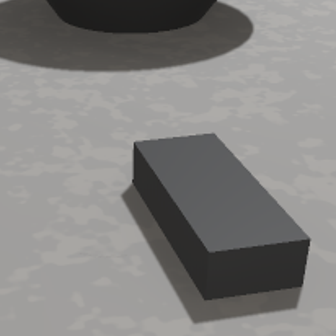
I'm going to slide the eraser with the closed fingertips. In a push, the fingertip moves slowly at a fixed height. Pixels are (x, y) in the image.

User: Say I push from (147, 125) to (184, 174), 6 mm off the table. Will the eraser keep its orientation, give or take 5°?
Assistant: Yes.
